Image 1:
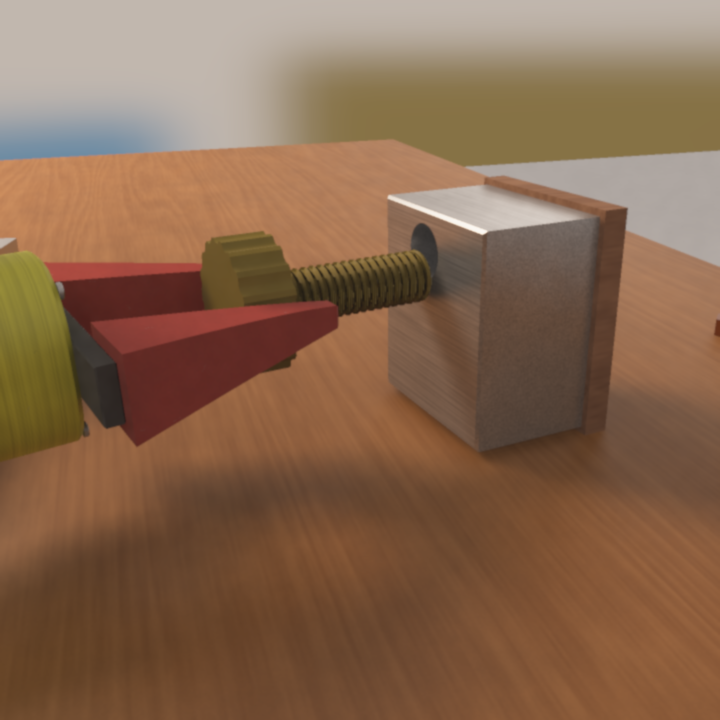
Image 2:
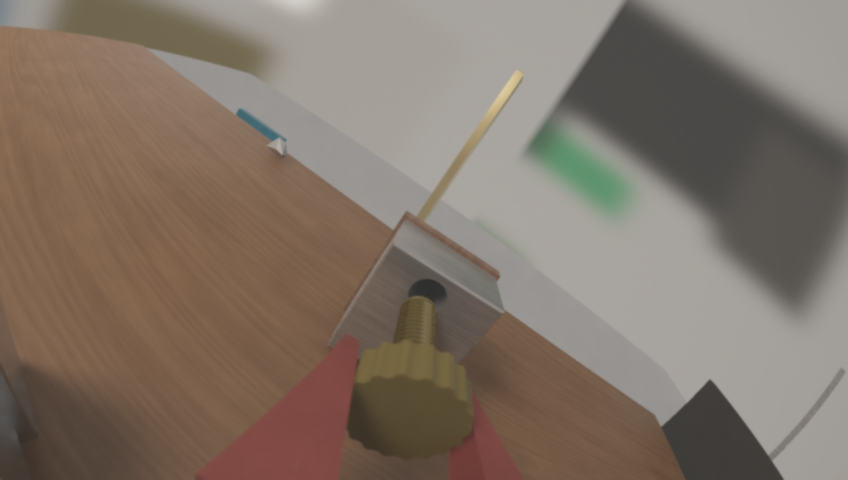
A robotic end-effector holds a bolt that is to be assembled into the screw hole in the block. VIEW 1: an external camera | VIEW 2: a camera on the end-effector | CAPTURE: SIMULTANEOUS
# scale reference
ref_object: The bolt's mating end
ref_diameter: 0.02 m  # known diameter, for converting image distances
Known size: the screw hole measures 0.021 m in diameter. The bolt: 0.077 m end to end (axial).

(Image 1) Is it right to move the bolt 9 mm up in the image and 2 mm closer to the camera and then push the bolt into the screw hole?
Not yet. Tilt the bolt's back end 2.1° farther from the camera, pivoting on its tip. Then make that move, and slide it straight in.
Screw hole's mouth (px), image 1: (424, 251)
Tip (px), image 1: (418, 275)
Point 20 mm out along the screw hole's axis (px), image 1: (375, 257)
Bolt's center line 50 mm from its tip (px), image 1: (295, 296)
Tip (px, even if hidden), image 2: (418, 311)
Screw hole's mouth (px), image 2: (427, 296)
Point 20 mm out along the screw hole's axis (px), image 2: (424, 316)
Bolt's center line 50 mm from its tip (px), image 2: (410, 373)
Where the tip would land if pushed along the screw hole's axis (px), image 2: (418, 309)
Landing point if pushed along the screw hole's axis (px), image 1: (424, 274)

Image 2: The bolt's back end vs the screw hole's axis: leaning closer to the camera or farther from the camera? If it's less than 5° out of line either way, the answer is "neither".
neither
